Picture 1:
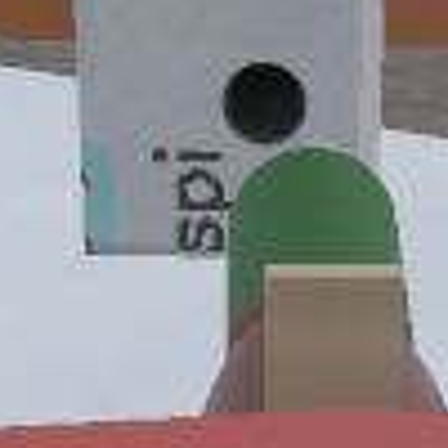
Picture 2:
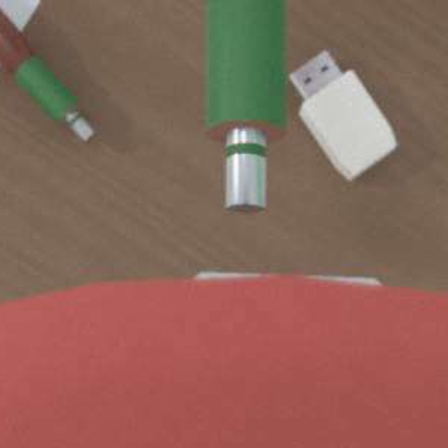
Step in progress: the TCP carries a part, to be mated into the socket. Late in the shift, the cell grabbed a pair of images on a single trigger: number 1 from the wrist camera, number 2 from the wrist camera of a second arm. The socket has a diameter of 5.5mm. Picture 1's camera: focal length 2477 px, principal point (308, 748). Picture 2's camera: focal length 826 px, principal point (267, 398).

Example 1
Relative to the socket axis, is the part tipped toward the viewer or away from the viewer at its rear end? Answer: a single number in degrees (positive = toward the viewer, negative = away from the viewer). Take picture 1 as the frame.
1
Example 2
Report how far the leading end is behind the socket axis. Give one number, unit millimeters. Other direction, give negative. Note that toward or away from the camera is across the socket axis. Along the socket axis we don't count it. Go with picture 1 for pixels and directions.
0.0
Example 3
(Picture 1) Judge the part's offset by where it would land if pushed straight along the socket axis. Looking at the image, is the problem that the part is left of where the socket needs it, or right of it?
It's right of it.
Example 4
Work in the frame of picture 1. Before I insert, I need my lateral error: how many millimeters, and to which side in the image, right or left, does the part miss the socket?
3.4 mm, right
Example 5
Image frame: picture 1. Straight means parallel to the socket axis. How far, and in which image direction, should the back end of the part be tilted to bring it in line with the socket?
2° to the left
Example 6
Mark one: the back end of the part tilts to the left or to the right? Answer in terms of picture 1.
right
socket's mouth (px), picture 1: (264, 104)
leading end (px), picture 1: (309, 174)
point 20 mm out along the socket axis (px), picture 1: (254, 211)
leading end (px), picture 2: (246, 208)
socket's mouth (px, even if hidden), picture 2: (267, 304)
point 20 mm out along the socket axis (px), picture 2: (273, 155)
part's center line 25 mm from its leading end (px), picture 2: (246, 22)
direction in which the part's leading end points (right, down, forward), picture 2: [0.00, 1.00, -0.02]
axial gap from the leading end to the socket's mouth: 12.8 mm
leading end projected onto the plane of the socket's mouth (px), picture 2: (242, 304)
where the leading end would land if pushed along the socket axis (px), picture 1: (312, 108)
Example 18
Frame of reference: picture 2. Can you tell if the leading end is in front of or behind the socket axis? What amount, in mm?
behind, 0.4 mm
